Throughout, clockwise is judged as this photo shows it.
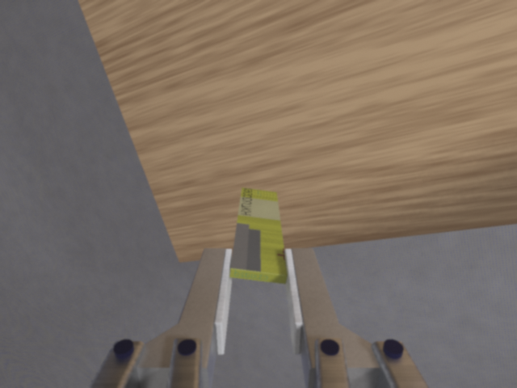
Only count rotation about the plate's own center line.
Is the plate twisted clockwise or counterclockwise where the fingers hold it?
Clockwise
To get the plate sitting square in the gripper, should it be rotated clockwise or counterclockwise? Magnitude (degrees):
8 degrees counterclockwise
